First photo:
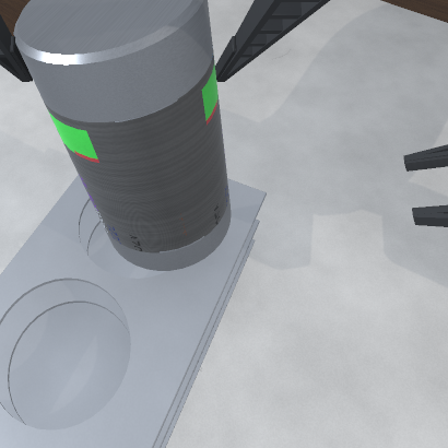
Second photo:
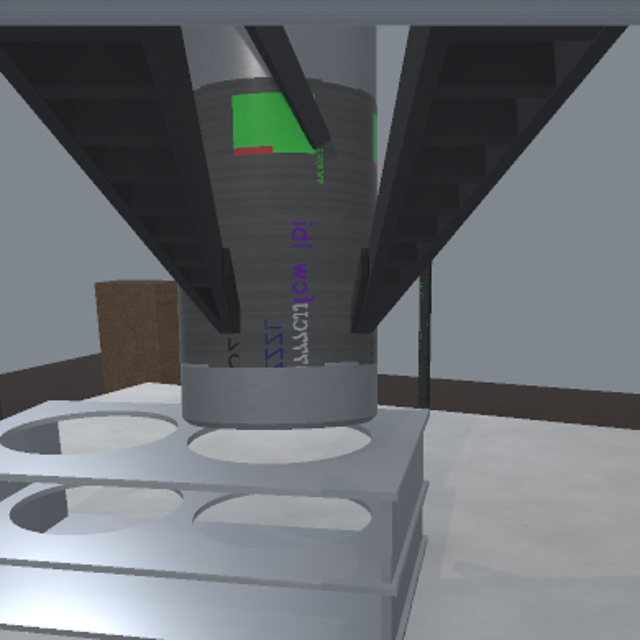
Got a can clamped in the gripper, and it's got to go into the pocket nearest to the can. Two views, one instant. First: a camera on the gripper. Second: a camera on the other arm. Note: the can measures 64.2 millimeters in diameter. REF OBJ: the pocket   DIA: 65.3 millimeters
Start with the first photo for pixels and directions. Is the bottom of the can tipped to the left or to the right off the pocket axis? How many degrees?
Right, 8°
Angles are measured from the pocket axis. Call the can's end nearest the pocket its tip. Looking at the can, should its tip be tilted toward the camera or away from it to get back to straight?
away
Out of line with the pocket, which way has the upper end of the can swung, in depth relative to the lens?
Away from the lens
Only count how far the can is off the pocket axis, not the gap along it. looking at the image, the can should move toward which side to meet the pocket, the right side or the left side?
the left side
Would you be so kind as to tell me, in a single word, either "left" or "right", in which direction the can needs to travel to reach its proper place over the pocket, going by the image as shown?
left
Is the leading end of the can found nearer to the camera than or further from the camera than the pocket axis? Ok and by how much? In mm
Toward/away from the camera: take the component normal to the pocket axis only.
Nearer, 4.6 mm
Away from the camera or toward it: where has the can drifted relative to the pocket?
Toward it
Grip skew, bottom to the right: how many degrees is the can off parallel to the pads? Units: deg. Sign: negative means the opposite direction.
14
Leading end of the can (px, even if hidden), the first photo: (167, 216)
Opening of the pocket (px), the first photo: (137, 221)
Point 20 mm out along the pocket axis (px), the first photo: (134, 200)
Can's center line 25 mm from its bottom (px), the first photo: (159, 186)
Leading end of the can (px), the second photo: (280, 420)
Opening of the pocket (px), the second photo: (279, 437)
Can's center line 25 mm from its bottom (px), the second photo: (278, 344)
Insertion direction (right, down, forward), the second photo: [0.03, 0.96, 0.28]
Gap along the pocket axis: 10.2 mm
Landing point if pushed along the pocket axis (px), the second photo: (281, 449)
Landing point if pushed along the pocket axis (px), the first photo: (168, 226)
